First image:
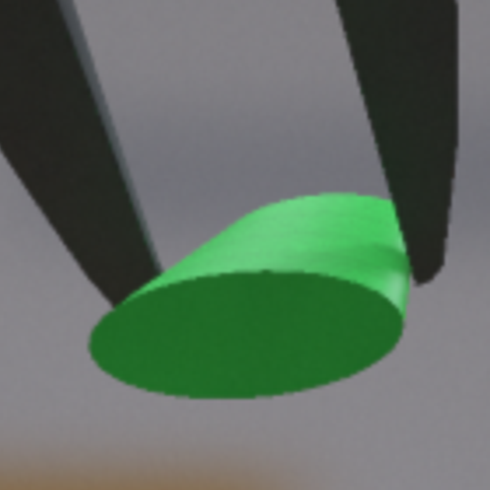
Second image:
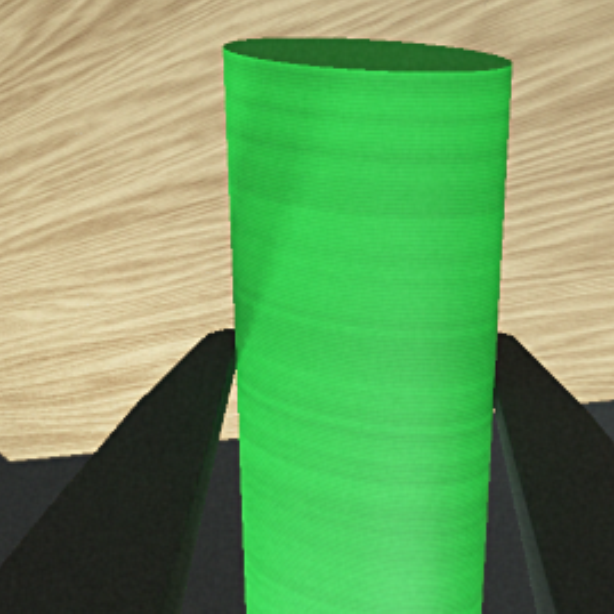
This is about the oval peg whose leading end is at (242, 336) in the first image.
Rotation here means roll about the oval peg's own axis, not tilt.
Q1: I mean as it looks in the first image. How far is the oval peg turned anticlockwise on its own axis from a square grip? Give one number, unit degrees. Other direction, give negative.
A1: -13.4

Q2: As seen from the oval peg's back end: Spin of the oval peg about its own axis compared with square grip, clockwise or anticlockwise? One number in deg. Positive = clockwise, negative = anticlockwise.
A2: -13.4

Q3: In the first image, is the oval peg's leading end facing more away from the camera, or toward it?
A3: toward
